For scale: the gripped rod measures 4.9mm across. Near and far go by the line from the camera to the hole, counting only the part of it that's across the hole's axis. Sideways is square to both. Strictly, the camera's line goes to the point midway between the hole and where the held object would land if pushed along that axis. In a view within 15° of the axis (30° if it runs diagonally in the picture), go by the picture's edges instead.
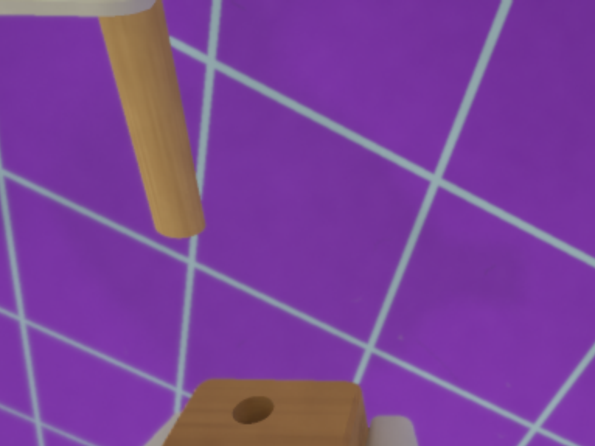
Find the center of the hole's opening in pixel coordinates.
(253, 409)

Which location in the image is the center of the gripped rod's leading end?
(180, 225)

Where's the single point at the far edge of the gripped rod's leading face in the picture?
(176, 213)

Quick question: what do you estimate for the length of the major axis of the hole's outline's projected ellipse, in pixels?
43 px

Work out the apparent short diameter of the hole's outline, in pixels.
26 px

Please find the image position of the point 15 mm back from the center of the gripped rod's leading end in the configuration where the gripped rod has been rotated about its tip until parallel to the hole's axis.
(121, 69)

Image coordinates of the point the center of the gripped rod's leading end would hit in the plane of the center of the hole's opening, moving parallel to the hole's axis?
(243, 390)

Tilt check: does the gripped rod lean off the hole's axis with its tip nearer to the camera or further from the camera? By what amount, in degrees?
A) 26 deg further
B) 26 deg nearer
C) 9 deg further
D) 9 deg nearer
C

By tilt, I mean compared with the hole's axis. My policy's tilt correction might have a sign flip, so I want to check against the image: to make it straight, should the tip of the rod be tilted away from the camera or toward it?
The tip should be tilted toward the camera.

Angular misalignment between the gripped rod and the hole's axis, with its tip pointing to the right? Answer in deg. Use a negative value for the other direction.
-6

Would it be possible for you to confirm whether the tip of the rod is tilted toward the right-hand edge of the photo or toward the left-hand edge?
It is tilted toward the left-hand edge.

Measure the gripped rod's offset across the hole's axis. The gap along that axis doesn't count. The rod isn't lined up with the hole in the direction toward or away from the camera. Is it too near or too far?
Too far

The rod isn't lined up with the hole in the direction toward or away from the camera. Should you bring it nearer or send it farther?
Nearer
